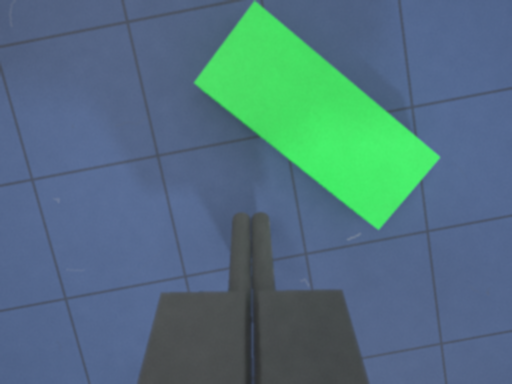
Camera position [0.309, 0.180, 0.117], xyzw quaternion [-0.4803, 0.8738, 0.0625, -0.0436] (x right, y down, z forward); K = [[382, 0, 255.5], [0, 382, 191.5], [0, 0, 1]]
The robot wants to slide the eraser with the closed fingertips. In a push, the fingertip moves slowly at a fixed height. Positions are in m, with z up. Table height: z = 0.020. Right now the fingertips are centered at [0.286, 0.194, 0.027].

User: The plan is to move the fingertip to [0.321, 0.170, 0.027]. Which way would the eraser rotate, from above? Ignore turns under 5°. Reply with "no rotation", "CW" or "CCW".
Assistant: CW

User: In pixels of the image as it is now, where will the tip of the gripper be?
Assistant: [256, 66]

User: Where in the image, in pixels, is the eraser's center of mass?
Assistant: [315, 121]

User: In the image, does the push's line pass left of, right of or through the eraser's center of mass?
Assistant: Left of it

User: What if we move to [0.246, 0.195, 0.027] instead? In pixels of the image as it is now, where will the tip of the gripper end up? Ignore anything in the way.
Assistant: [330, 373]
